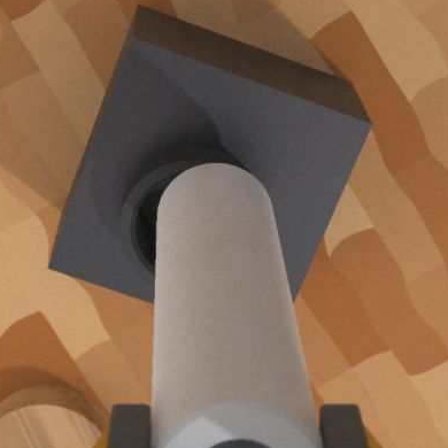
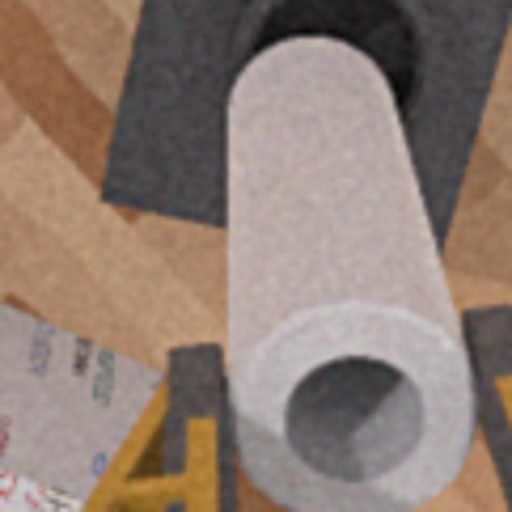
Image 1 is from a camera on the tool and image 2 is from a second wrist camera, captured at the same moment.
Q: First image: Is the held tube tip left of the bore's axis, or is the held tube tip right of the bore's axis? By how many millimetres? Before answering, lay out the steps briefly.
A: Tip at (215, 217), bore at (192, 230)
Gap along the axis ≈ 6.3 mm
Pushed straight in, it lands at (214, 206)
Its miss has a component of 22.7 px right
Scale that way ≈ 4.74 px/mm
Offset = 22.7 / 4.74 = 4.8 mm
Final answer: right, 4.8 mm
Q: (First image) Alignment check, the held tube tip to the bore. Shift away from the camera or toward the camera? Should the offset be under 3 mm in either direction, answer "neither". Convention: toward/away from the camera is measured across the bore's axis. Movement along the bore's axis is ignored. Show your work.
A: The first image: tip at (215, 217), bore at (192, 230)
The second image: tip at (311, 117), bore at (336, 66)
Let g be the gap along the axis, d the offset away from the first image's camera, and s the offset to the right in the first image
s ≈ 4.8 mm
In the first image it looks -2.5 mm out along the axis: 0.38 g + 0.93 d - 0.02 s = -2.5
In the second image it looks 6.4 mm out along the axis: 0.29 g - 0.95 d - 0.07 s = 6.4
Solving: g = 6.3 mm, d = -5.2 mm
Final answer: away
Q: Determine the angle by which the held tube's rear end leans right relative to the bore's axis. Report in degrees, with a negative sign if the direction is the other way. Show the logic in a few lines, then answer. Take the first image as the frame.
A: Tip at (215, 217)
50 mm back along its center line: (225, 330)
If it were straight, that would be at (222, 328)
The difference has a component of 2.6 px right
At about 5.99 px/mm, that's 2.6 / 5.99 = 0.4 mm
Its rear end leans asin(0.4 / 50) = 0° that way
Final answer: 0
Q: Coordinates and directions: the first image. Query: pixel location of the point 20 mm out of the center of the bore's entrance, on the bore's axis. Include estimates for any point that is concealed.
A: (193, 268)
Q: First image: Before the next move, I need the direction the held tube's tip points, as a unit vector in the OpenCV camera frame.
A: [-0.02, -0.32, 0.95]
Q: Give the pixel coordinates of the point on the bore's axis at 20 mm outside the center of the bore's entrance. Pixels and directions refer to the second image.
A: (345, 107)
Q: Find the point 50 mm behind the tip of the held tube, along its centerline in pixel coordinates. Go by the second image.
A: (329, 247)
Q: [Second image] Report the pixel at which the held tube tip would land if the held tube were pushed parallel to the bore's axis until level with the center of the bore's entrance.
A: (308, 104)
